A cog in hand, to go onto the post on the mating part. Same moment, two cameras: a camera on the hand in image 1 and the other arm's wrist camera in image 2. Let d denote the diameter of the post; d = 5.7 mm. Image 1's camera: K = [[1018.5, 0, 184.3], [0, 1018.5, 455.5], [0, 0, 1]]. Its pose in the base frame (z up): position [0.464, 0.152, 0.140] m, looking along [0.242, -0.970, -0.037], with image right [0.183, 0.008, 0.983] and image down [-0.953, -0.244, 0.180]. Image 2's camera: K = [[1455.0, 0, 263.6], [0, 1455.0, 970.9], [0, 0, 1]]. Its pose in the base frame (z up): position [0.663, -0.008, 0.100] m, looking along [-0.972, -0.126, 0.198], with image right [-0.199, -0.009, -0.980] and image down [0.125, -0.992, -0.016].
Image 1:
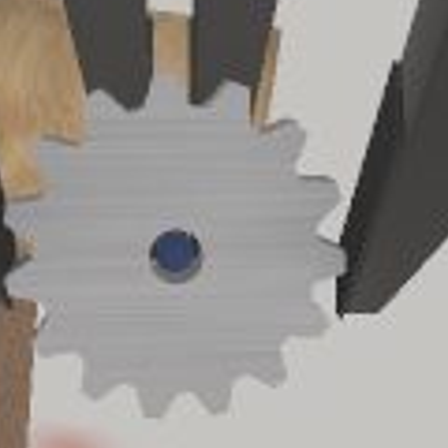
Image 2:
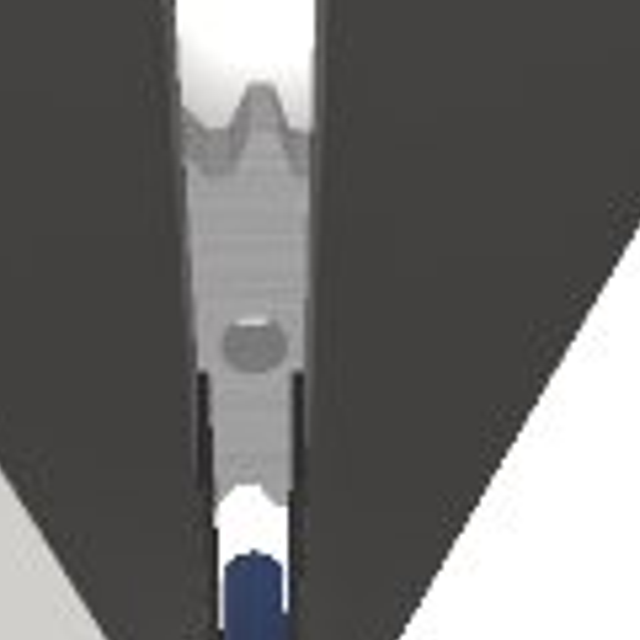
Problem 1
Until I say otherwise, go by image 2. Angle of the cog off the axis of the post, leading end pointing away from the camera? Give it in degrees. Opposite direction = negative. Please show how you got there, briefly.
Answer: Leading end at x=254, y=346
10 mm back along its center line: x=250, y=278
If it were straight, that would be at x=253, y=272
The difference has a component of 6.4 px away from the camera
At about 8.57 px/mm, that's 6.4 / 8.57 = 0.7 mm
Its tail end leans asin(0.7 / 10) = 4° that way, so its leading end points toward the camera
So: -4
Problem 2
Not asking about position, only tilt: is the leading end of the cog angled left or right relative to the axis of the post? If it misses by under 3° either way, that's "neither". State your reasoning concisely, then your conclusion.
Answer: Leading end at x=254, y=346
10 mm back along its center line: x=250, y=278
If it were straight, that would be at x=253, y=272
The difference has a component of 2.9 px left
At about 10.09 px/mm, that's 2.9 / 10.09 = 0.3 mm
Its tail end leans asin(0.3 / 10) = 2° that way, so its leading end points right
So: neither
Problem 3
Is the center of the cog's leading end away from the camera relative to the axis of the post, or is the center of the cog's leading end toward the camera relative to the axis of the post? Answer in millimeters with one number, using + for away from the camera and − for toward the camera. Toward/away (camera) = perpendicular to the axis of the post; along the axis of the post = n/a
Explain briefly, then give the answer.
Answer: Leading end at x=254, y=346, post at x=253, y=561
Gap along the axis ≈ 22.7 mm
Pushed straight on, it lands at x=257, y=531
Its miss has a component of 30.0 px toward the camera
Scale that way ≈ 7.48 px/mm
Offset = 30.0 / 7.48 = 4.0 mm
So: -4.0
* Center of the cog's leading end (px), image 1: x=174, y=246
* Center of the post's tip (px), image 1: x=175, y=257
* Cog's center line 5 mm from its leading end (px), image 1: x=175, y=253
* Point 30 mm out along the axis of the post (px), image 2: x=249, y=325
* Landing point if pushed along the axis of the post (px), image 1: x=172, y=230
